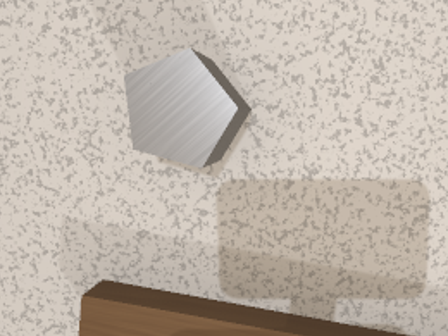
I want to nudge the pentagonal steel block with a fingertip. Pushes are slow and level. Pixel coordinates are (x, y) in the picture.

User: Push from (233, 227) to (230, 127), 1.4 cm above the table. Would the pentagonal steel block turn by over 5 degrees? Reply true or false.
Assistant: true

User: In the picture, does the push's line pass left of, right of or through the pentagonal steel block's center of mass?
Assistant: Right of it

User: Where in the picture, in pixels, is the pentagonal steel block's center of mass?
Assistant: (190, 111)

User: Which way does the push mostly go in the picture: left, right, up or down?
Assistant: up
